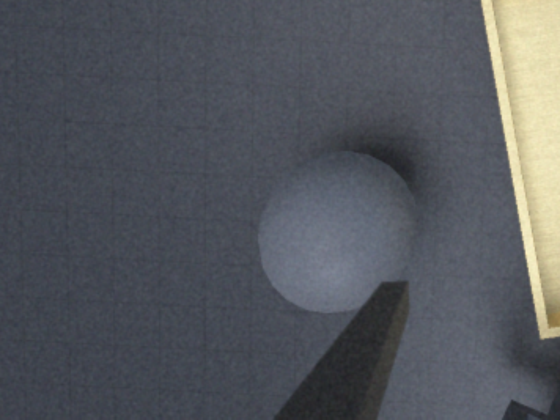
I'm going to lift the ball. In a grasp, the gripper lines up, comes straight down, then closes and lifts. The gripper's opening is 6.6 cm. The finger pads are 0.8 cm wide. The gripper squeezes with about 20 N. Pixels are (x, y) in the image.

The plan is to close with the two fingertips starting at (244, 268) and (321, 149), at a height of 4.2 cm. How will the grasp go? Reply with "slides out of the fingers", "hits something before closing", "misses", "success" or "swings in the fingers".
slides out of the fingers
